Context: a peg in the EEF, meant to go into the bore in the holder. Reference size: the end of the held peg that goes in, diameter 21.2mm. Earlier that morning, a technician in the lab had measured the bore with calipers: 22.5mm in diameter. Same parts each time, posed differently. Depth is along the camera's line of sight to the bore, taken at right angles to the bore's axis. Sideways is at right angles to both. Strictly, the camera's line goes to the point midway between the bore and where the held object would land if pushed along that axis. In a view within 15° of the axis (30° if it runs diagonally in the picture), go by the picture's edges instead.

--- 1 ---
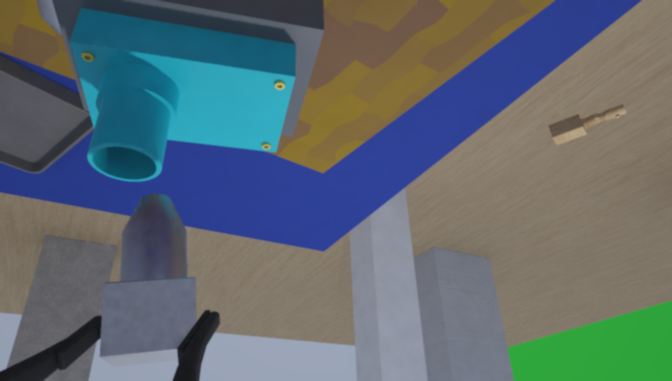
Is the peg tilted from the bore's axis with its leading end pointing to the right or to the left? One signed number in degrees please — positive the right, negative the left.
-8
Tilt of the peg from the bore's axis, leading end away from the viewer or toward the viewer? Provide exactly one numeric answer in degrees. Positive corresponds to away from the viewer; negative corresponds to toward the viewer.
-4

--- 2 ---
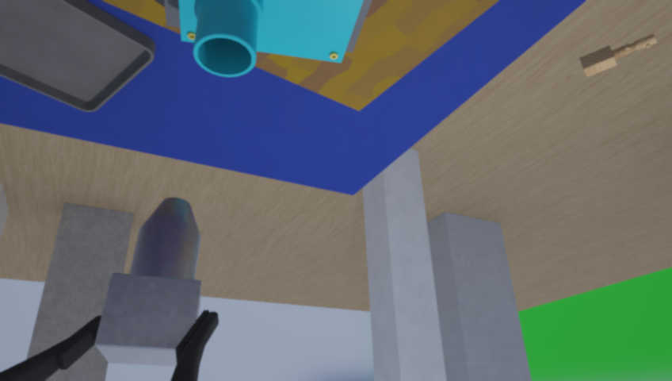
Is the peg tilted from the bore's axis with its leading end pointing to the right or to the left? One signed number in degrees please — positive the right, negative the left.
3
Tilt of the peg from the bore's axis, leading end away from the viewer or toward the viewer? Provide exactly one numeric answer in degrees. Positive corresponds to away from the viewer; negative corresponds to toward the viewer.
2
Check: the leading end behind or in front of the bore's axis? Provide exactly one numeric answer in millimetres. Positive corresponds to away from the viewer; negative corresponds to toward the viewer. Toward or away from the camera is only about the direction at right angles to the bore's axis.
8.9

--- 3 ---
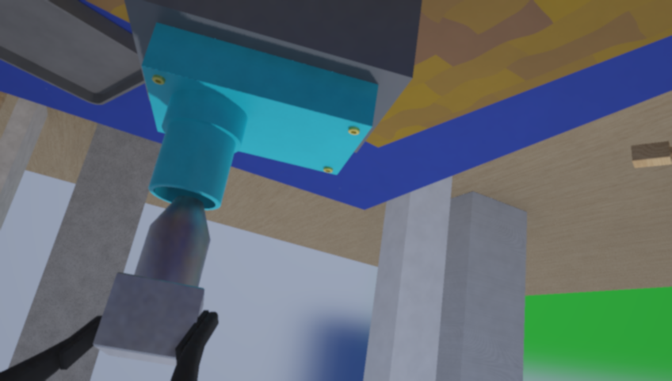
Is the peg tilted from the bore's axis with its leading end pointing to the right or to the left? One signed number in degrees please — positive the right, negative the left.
1
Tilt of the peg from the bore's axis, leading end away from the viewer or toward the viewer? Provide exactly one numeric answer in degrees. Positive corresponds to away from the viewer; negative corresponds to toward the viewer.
6
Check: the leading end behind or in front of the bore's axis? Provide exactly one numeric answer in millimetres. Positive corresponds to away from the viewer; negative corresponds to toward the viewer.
0.0

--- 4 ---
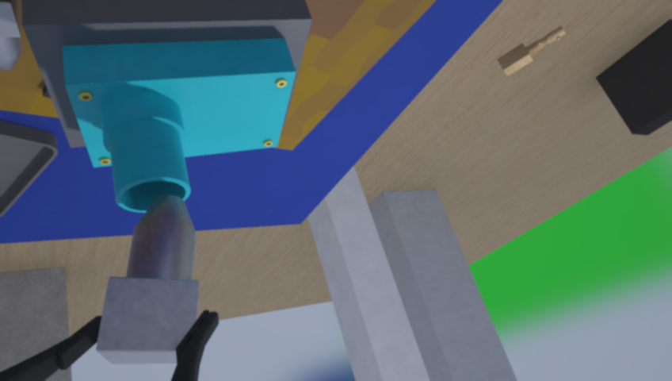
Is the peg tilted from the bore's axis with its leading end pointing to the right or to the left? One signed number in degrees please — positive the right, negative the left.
15
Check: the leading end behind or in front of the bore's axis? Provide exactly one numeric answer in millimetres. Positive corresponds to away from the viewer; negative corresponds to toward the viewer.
-1.6

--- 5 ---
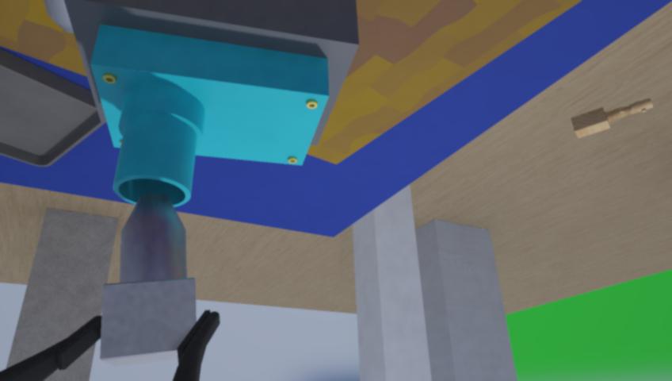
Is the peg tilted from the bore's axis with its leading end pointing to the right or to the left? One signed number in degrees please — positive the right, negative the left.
-7
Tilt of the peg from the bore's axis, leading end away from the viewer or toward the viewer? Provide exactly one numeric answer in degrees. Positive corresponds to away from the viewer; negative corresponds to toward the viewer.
-2
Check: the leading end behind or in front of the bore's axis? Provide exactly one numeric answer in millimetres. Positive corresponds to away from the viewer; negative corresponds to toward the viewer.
2.1

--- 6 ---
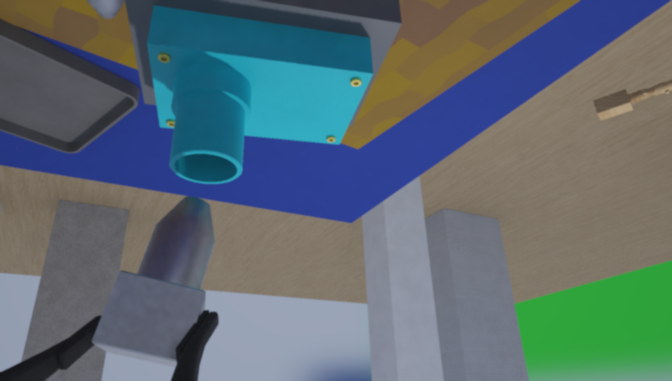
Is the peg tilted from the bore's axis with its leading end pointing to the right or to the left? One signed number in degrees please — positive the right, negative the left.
12
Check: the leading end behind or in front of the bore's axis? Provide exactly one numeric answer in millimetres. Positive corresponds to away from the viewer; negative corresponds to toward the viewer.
4.7

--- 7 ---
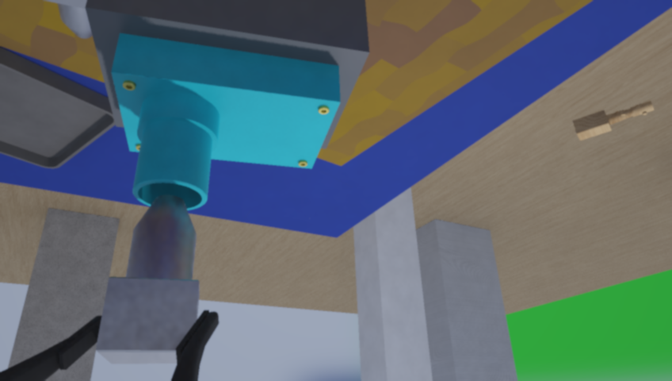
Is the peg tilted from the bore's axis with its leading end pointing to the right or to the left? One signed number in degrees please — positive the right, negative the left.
0
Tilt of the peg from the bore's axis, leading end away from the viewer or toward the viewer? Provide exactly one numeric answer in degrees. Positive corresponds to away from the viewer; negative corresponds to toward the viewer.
0
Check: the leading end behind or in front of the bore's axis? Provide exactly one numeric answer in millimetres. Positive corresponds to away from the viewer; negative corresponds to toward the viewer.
0.0

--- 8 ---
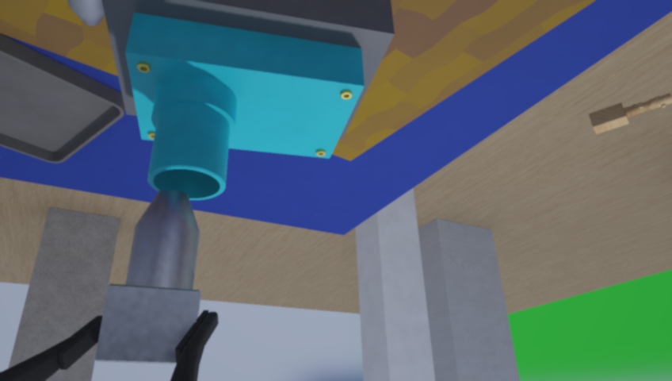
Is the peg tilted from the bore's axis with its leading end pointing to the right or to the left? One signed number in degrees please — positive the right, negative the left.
1
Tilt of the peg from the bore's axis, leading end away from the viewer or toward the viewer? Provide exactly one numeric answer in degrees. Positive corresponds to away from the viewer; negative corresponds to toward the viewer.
-12
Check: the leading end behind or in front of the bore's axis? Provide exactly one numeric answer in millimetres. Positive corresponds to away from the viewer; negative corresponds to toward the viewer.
3.2
